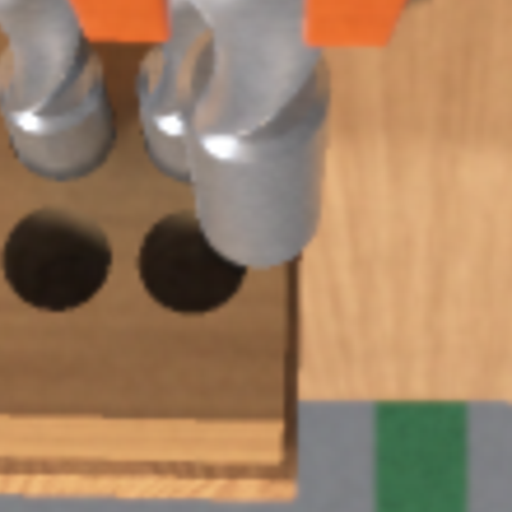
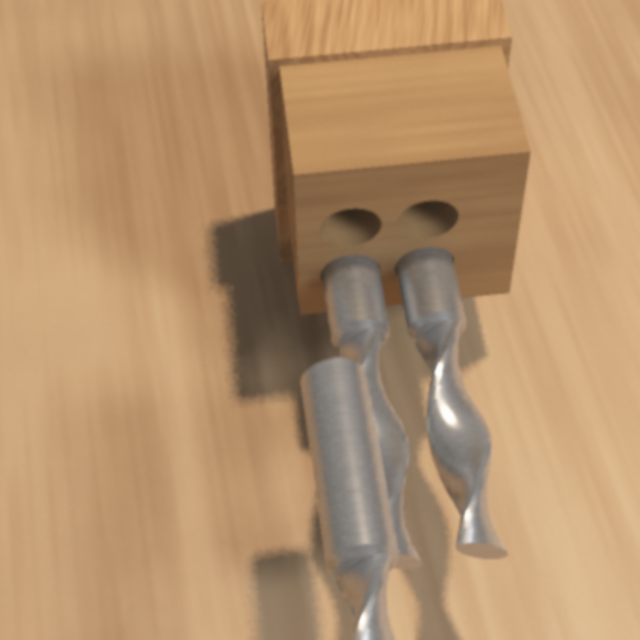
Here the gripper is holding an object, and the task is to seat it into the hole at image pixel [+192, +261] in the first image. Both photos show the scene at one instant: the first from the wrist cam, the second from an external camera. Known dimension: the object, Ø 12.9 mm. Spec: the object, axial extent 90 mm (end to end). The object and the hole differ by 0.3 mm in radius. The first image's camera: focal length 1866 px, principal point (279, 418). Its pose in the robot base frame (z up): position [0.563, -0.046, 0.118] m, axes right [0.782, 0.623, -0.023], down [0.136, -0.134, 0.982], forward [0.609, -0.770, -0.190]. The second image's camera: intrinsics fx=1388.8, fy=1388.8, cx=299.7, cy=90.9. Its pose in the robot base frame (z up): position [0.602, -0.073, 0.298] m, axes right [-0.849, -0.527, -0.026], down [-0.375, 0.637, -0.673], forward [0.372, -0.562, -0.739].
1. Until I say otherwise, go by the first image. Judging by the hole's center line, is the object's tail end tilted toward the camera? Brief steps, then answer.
If it were straight, the object would be seen about 17° from end-on
It's seen about 15° from end-on
Its tail end leans 17 - 15 = 2° toward the camera, so its leading end points away from the camera
=> yes

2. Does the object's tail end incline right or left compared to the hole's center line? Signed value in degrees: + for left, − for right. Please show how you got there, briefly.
Leading end at (260, 209)
50 mm back along its center line: (251, 43)
If it were straight, that would be at (261, 16)
The difference has a component of 11.6 px left
At about 12.85 px/mm, that's 11.6 / 12.85 = 0.9 mm
Its tail end leans asin(0.9 / 50) = 1° that way, so its leading end points right
=> 1

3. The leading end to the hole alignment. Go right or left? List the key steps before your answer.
Leading end at (260, 209), hole at (192, 261)
Gap along the axis ≈ 38.1 mm
Pushed straight in, it lands at (259, 301)
Its miss has a component of 64.3 px right
Scale that way ≈ 8.04 px/mm
Offset = 64.3 / 8.04 = 8.0 mm
=> left

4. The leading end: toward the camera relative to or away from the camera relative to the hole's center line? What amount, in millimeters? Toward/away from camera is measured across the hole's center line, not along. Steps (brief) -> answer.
The first image: leading end at (260, 209), hole at (192, 261)
The second image: leading end at (332, 372), hole at (350, 227)
Let g be the gap along the axis, d the offset away from the first image's camera, and s the offset to the right in the first image
s ≈ 8.0 mm
In the first image it looks 4.6 mm out along the axis: 0.27 g + 0.96 d - 0.06 s = 4.6
In the second image it looks 27.3 mm out along the axis: 0.81 g + 0.59 d - 0.01 s = 27.3
Solving: g = 37.7 mm, d = -5.3 mm
=> toward, 5.3 mm
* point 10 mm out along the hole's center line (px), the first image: (189, 239)
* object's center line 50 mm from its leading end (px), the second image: (372, 620)
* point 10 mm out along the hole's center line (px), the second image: (356, 265)
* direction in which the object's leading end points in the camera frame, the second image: [-0.12, -0.70, 0.70]
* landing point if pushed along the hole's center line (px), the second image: (311, 218)
